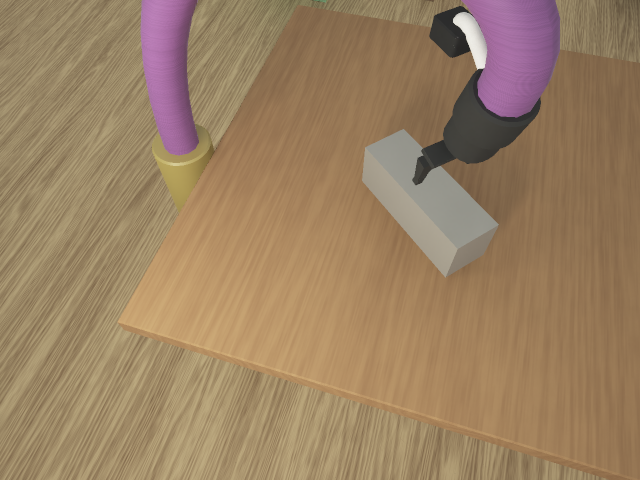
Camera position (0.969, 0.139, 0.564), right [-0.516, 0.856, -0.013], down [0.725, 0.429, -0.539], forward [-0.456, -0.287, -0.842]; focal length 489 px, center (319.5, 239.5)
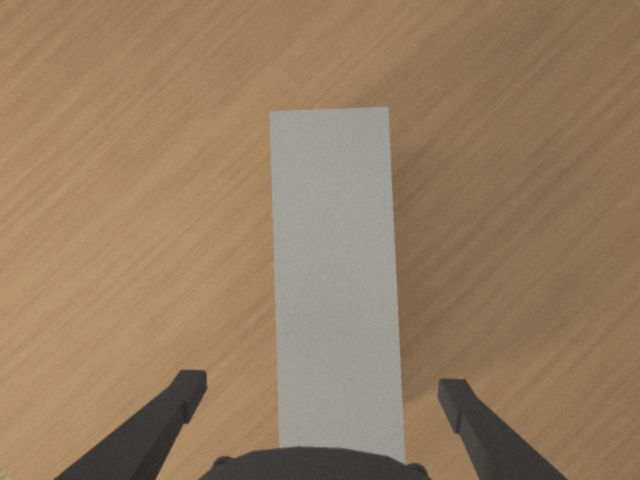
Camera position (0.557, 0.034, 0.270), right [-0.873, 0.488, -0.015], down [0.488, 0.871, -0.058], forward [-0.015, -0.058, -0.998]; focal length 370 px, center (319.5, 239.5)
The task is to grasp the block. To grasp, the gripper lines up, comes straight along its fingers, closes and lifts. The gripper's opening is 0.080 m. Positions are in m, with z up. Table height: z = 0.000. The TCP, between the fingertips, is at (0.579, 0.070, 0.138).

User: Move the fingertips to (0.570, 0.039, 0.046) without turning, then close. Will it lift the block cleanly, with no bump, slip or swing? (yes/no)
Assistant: no

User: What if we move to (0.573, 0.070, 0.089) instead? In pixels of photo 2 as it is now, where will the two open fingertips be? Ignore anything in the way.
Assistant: (250, 341) and (417, 346)

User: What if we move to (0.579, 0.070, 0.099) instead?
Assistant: (235, 352) and (411, 358)

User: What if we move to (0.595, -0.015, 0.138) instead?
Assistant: (56, 192) and (277, 198)

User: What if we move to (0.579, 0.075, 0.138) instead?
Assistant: (214, 393) and (445, 402)
